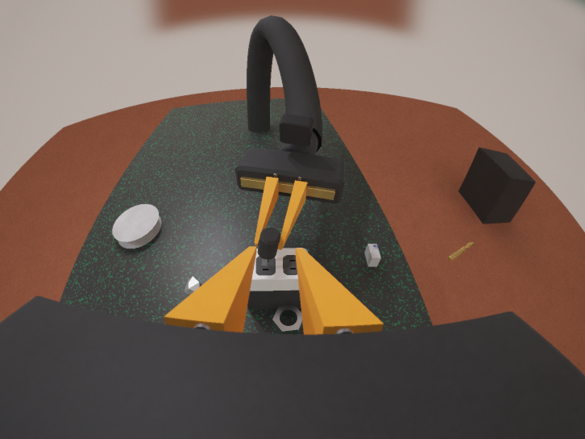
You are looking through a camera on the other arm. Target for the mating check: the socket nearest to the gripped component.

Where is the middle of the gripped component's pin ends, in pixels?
(265, 261)

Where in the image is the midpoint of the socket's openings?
(265, 265)

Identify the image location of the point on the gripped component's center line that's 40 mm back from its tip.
(269, 239)

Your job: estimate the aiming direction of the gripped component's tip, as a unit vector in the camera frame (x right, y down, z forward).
[-0.16, 0.68, 0.72]

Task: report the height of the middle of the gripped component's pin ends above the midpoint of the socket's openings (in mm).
9.7 mm

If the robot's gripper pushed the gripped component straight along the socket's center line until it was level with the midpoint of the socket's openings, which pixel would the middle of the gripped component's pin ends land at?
(265, 265)

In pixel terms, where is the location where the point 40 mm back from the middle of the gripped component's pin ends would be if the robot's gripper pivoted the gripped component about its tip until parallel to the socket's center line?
(263, 240)

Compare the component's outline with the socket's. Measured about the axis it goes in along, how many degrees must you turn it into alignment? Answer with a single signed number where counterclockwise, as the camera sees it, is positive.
+14 degrees

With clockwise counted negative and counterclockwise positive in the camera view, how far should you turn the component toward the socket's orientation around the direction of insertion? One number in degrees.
+14°

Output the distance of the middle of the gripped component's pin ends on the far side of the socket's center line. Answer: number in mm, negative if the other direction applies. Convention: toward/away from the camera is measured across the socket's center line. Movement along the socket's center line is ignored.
-1.1

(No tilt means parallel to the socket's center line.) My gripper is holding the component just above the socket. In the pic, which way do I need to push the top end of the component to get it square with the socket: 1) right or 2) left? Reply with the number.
2

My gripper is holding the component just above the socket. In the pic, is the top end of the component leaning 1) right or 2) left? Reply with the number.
1
